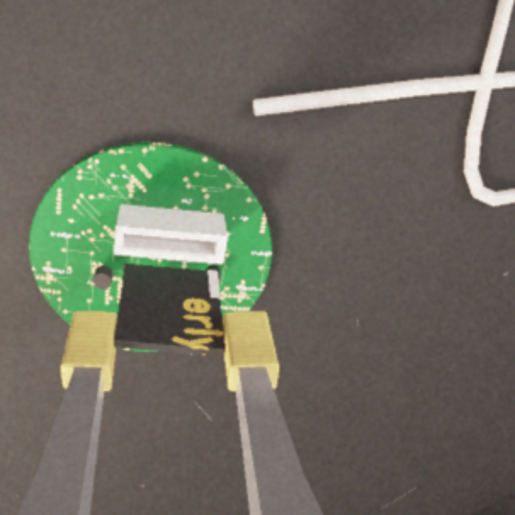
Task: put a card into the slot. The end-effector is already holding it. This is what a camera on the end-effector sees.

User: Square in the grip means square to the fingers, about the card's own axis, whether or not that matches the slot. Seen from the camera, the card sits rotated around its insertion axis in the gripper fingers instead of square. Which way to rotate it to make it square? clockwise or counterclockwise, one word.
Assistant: counterclockwise
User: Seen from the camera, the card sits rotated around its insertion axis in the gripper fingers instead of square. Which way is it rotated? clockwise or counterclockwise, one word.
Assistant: clockwise
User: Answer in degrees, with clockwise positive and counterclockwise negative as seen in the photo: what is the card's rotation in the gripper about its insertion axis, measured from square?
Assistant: +6°
